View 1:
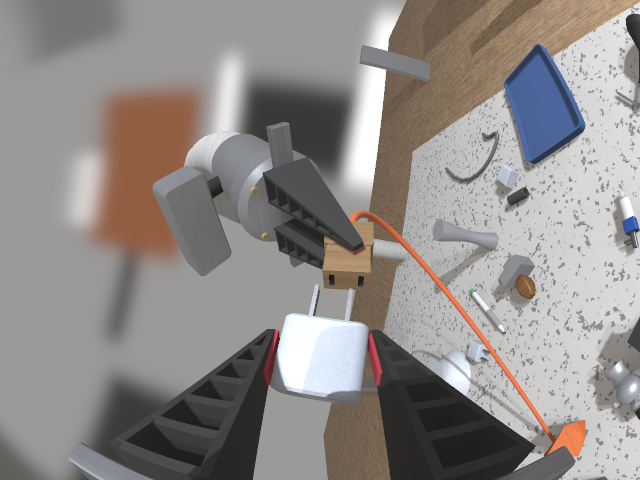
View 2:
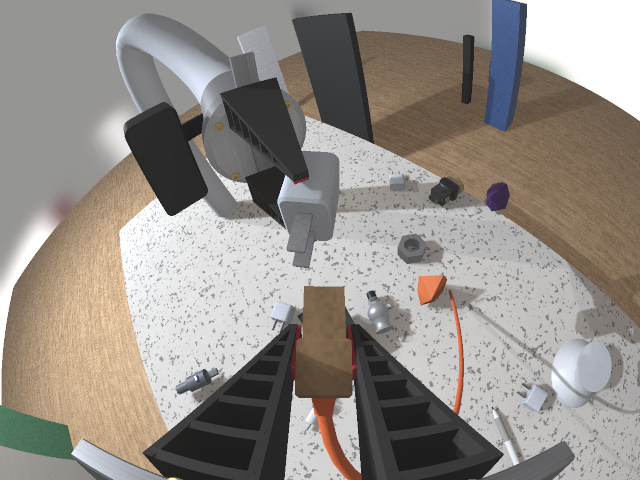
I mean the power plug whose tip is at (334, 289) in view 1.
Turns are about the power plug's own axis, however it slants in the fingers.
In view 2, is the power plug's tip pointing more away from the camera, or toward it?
Toward
